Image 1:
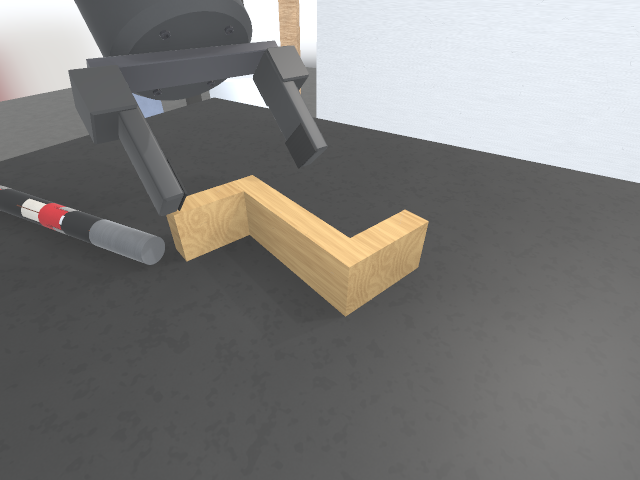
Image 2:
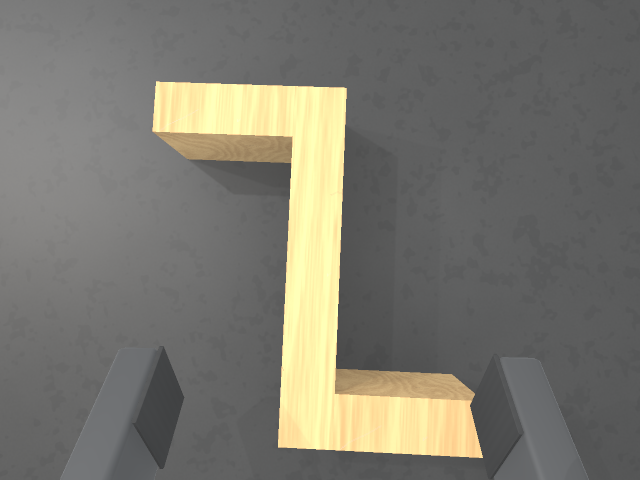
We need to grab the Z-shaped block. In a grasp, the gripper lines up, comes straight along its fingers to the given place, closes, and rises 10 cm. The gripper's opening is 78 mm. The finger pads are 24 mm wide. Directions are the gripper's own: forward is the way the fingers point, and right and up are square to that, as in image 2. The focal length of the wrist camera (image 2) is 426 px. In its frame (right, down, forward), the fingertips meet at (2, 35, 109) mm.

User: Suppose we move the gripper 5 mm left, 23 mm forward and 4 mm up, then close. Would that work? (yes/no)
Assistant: yes

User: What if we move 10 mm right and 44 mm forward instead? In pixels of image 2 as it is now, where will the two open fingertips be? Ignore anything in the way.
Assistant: (241, 257) and (476, 262)

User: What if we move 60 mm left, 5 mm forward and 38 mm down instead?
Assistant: (23, 418) and (261, 425)

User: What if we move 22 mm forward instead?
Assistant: (195, 308) and (461, 314)

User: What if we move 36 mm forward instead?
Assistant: (207, 273) and (451, 278)
